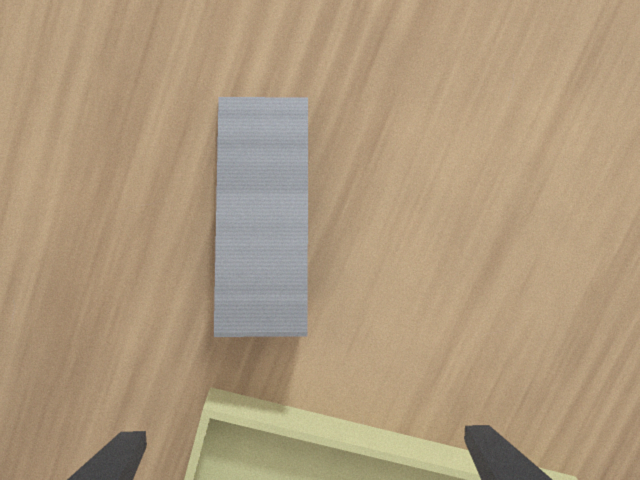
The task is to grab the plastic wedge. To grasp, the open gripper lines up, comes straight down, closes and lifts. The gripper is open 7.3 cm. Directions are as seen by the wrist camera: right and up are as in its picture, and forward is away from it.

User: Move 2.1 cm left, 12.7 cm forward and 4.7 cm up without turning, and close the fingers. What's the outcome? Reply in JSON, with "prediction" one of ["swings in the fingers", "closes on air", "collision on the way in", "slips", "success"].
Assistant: {"prediction": "success"}

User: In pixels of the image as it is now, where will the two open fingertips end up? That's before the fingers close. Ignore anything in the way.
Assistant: [184, 235] and [346, 234]

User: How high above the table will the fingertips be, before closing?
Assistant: 0.9 cm

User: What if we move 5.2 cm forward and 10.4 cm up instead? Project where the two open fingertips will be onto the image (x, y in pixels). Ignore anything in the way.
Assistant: [195, 54] and [423, 53]

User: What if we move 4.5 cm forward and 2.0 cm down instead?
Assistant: [191, 451] and [427, 447]

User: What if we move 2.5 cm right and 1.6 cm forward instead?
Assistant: [262, 416] and [545, 411]

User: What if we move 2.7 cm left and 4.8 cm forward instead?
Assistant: [106, 384] and [339, 380]

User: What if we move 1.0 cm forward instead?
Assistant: [158, 423] and [454, 418]

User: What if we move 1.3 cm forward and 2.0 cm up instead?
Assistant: [161, 340] and [451, 336]

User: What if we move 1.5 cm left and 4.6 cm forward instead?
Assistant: [143, 386] and [380, 382]
